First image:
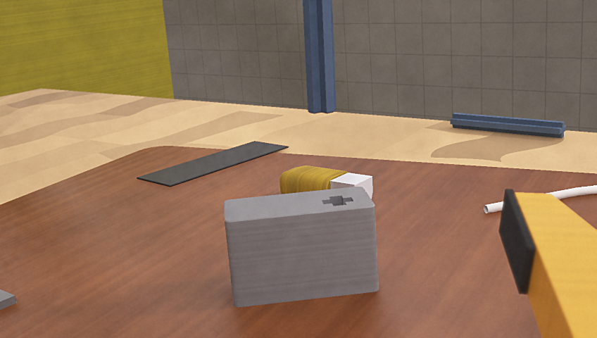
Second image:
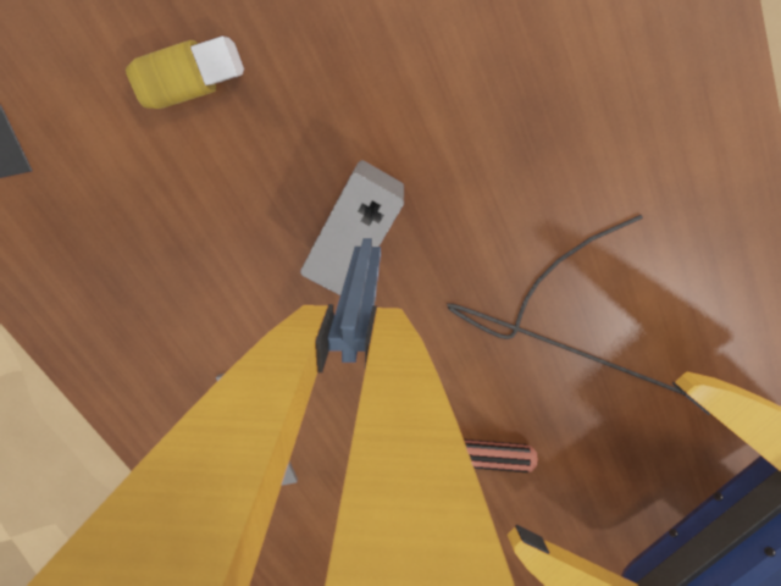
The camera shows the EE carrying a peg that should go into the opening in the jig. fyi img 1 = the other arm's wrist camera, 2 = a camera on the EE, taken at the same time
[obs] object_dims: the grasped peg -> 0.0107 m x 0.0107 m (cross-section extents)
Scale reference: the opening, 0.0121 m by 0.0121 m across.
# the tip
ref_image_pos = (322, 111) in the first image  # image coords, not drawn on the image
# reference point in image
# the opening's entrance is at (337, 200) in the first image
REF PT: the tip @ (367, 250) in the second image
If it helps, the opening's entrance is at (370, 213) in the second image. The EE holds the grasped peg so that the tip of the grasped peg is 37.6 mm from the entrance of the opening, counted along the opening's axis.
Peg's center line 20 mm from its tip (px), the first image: (320, 58)
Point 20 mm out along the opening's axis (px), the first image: (334, 152)
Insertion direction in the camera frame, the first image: [0.07, 0.96, 0.27]
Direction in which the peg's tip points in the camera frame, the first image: [0.05, 0.96, 0.27]
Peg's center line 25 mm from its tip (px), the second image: (363, 271)
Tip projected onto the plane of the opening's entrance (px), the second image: (373, 224)
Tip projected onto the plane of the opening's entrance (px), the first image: (328, 204)

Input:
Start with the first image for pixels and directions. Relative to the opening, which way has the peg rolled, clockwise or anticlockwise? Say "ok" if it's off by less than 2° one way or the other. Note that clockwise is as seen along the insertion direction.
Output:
Anticlockwise

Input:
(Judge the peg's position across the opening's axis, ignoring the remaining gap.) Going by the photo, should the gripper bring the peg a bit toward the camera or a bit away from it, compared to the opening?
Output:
A bit away from the camera, 4.3 mm.

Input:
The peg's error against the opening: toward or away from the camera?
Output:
Toward
